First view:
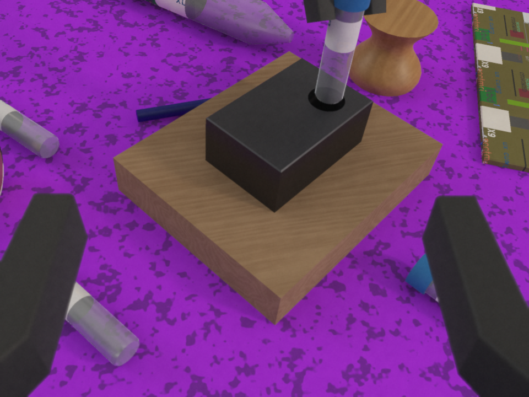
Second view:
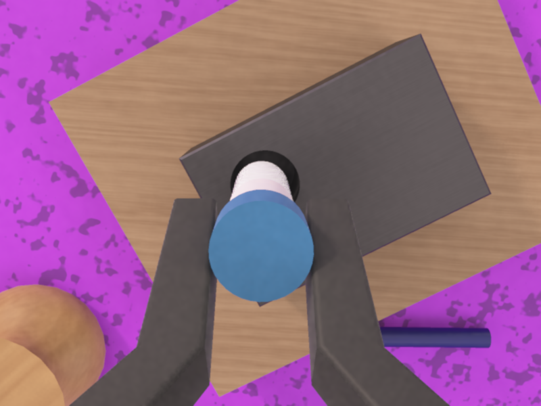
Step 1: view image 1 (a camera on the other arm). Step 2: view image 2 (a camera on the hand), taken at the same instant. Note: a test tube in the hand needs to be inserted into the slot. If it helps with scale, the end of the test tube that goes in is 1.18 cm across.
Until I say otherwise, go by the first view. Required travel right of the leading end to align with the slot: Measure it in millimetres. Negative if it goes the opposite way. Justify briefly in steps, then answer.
Leading end at [328, 95], slot at [326, 99]
Gap along the axis ≈ 1.5 mm
Pushed straight in, it lands at [328, 98]
Its miss has a component of 1.3 px right
Scale that way ≈ 2.41 px/mm
Offset = 1.3 / 2.41 = 0.5 mm
Answer: -0.5

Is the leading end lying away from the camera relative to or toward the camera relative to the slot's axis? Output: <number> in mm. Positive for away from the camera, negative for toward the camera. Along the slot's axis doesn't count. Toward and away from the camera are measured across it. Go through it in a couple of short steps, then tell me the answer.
Leading end at [328, 95], slot at [326, 99]
Gap along the axis ≈ 1.5 mm
Pushed straight in, it lands at [328, 98]
Its miss has a component of 0.9 px away from the camera
Scale that way ≈ 1.53 px/mm
Offset = 0.9 / 1.53 = 0.6 mm
Answer: +0.6
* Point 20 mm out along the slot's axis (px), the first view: [335, 59]
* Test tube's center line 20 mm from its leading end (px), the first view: [337, 55]
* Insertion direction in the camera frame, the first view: [-0.09, 0.64, 0.76]
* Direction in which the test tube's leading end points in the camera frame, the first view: [-0.09, 0.64, 0.76]
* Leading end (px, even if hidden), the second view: [261, 187]
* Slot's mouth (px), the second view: [265, 185]
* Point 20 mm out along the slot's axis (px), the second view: [265, 202]
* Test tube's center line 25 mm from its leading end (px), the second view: [261, 210]
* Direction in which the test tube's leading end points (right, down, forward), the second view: [-0.01, -0.20, 0.98]
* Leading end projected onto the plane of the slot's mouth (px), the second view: [261, 186]
